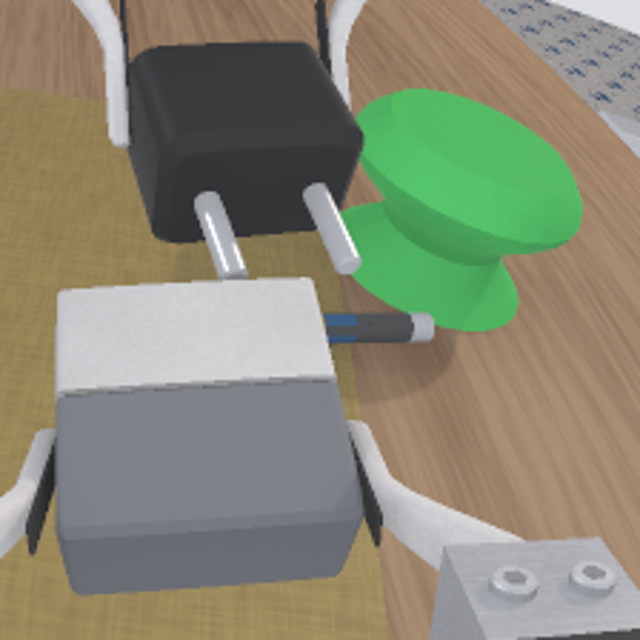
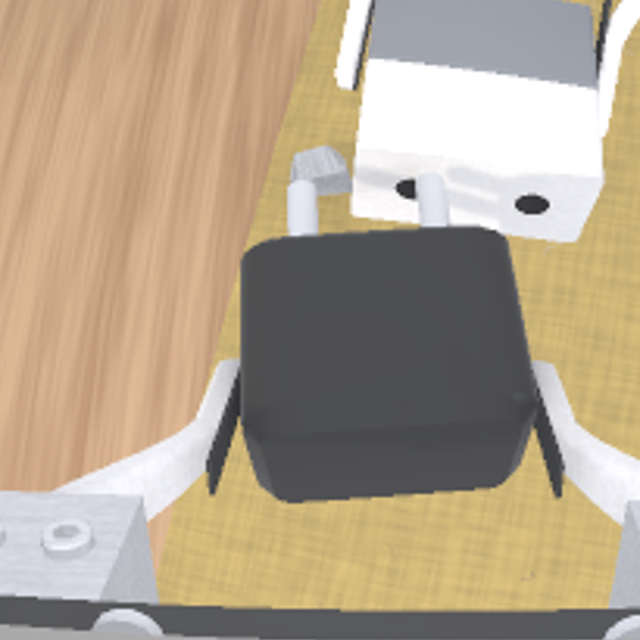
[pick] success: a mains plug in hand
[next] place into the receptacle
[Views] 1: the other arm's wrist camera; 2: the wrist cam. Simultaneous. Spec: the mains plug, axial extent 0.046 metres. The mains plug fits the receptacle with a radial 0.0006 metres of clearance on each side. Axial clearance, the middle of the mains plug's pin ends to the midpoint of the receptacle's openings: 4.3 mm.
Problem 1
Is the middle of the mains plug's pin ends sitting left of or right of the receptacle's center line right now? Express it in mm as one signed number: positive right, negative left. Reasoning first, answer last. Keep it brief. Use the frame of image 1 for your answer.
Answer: Tip at [293, 273], receptacle at [185, 325]
Gap along the axis ≈ 4.3 mm
Pushed straight in, it lands at [298, 293]
Its miss has a component of 117.0 px right
Scale that way ≈ 6.57 px/mm
Offset = 117.0 / 6.57 = 17.8 mm
So: 17.8

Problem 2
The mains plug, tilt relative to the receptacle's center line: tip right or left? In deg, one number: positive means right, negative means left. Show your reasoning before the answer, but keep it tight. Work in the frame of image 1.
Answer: Tip at [293, 273]
30 mm back along its center line: [240, 144]
If it were straight, that would be at [265, 156]
The difference has a component of 23.3 px left
At about 5.67 px/mm, that's 23.3 / 5.67 = 4.1 mm
Its rear end leans asin(4.1 / 30) = 8° that way, so its tip points right
So: 8

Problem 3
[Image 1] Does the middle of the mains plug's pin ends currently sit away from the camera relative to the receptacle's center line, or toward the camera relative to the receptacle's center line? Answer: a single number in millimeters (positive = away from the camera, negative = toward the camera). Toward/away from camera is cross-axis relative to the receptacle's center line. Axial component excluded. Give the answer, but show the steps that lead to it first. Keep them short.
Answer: Image 1: tip at [293, 273], receptacle at [185, 325]
Image 2: tip at [365, 183], receptacle at [473, 197]
Let g be the gap along the axis, d the offset away from image 1's camera, and s the offset to the right in image 1
s ≈ 17.8 mm
In image 1 it looks 6.3 mm out along the axis: 0.75 g - 0.66 d + 0.06 s = 6.3
In image 2 it looks -1.4 mm out along the axis: 0.81 g + 0.55 d - 0.18 s = -1.4
Solving: g = 4.3 mm, d = -3.0 mm
So: -3.0

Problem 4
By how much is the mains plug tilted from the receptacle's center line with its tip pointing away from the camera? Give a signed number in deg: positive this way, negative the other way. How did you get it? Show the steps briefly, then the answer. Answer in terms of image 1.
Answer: Tip at [293, 273]
30 mm back along its center line: [240, 144]
If it were straight, that would be at [265, 156]
The difference has a component of 17.1 px toward the camera
At about 4.42 px/mm, that's 17.1 / 4.42 = 3.9 mm
Its rear end leans asin(3.9 / 30) = 7° that way, so its tip points away from the camera
So: 7

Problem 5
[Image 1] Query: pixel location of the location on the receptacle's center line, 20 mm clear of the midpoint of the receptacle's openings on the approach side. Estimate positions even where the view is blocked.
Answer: [175, 238]

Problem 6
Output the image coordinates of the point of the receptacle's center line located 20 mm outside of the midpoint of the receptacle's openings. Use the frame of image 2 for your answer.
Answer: [468, 307]

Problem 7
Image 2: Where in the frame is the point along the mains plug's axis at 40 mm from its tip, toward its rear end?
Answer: [388, 423]

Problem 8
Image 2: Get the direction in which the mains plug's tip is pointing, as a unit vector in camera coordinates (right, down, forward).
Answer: [-0.07, -0.89, 0.46]

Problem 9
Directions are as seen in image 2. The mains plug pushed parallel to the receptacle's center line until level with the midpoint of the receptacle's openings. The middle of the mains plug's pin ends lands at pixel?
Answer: [368, 160]
